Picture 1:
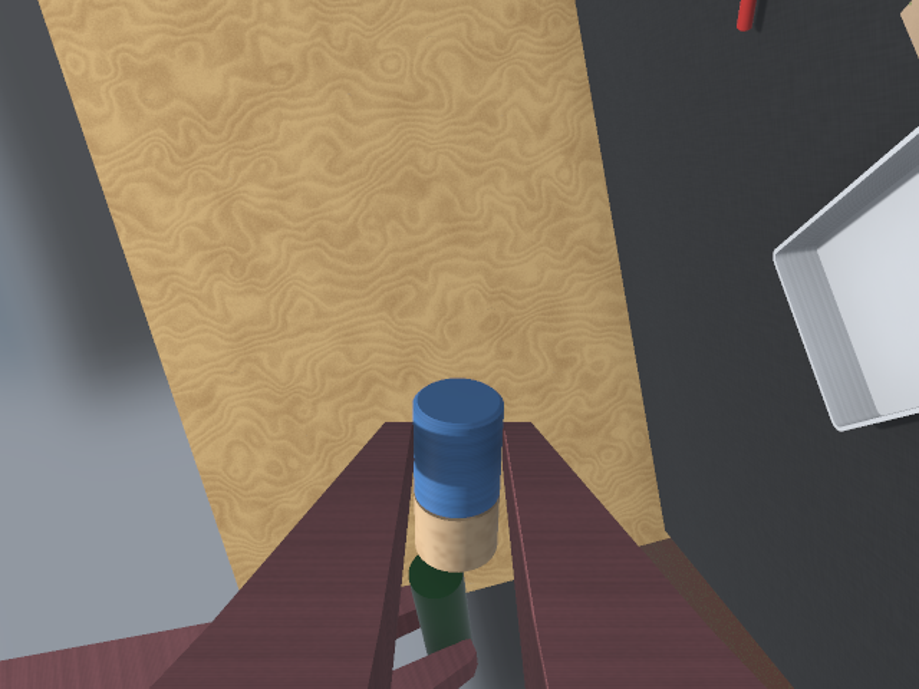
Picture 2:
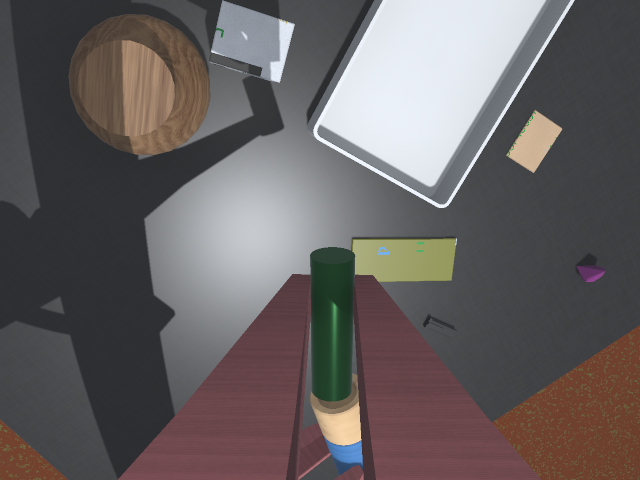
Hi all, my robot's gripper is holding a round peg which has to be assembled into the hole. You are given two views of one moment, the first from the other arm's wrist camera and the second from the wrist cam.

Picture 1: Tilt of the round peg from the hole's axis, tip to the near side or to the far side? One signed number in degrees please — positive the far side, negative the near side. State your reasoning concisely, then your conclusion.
Tip at (435, 572)
30 mm back along its center line: (447, 633)
If it were straight, that would be at (435, 671)
The difference has a component of 33.4 px to the far side
At about 3.67 px/mm, that's 33.4 / 3.67 = 9.1 mm
Its tail end leans asin(9.1 / 30) = 18° that way, so its tip points to the near side
Answer: -18

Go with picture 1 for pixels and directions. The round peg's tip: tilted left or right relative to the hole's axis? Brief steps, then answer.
Tip at (435, 572)
30 mm back along its center line: (447, 633)
If it were straight, that would be at (435, 671)
The difference has a component of 10.8 px right
At about 4.42 px/mm, that's 10.8 / 4.42 = 2.4 mm
Its tail end leans asin(2.4 / 30) = 5° that way, so its tip points left
Answer: Left

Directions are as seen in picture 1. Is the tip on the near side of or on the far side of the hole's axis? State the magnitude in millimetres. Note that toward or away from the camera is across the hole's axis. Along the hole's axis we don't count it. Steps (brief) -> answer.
Picture 1: tip at (435, 572), hole at (456, 543)
Picture 2: tip at (331, 388), hole at (337, 391)
Let g be the gap along the axis, d the offset away from picture 1's camera, and s the offset to the right in picture 1
s ≈ -4.1 mm
In picture 1 it looks 5.8 mm out along the axis: 0.73 g - 0.69 d - 0.01 s = 5.8
In picture 2 it looks -1.1 mm across the axis (right is positive): 0.99 d - 0.16 s = -1.1
Solving: g = 6.2 mm, d = -1.8 mm
Answer: 1.8 mm to the near side

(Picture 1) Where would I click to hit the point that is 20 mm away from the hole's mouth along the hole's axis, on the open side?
(455, 613)

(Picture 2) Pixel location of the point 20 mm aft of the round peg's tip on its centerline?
(332, 324)

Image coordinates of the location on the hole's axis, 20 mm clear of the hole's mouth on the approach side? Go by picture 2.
(319, 341)

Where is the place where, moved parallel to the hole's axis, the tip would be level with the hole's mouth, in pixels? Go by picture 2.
(337, 404)

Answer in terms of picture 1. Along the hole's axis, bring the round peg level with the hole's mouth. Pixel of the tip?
(435, 549)

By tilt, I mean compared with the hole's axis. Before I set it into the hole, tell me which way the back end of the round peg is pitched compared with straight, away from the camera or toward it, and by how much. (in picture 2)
Away from the camera by 8°

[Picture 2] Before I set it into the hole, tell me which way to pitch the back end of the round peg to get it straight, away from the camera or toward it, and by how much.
Toward the camera by 8°

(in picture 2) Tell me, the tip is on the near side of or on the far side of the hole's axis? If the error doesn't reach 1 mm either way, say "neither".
Near side

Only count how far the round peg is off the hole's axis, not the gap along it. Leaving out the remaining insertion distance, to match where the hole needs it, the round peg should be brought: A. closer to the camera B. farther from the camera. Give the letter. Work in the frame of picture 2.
B
